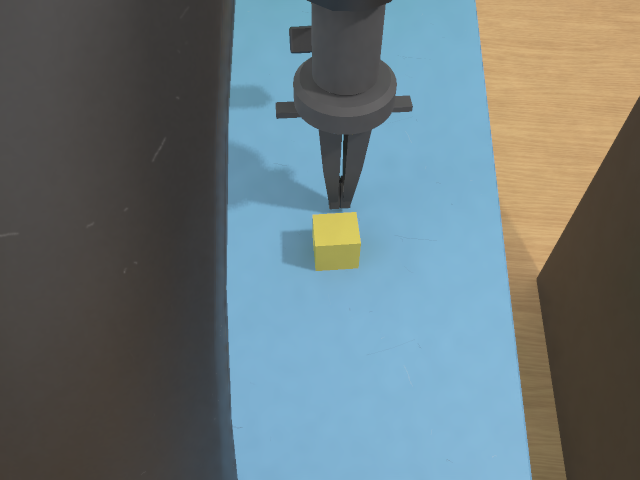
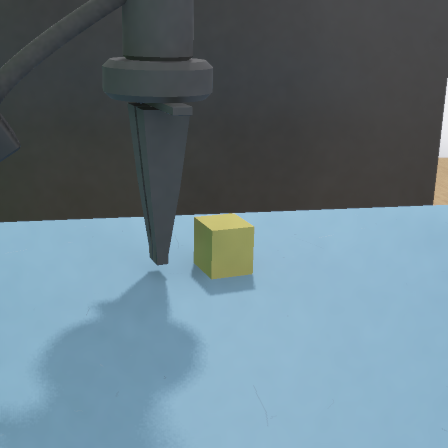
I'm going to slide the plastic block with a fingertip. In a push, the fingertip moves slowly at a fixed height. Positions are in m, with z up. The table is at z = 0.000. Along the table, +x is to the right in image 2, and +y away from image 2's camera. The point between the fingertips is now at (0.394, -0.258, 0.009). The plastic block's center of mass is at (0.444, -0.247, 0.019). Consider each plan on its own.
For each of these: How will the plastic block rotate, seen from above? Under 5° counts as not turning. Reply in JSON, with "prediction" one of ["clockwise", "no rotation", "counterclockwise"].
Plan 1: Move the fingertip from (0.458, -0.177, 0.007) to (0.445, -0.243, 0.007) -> {"prediction": "clockwise"}
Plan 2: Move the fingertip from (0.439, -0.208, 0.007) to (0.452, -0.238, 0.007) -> {"prediction": "clockwise"}
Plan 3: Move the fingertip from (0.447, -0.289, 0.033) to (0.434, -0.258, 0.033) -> {"prediction": "clockwise"}
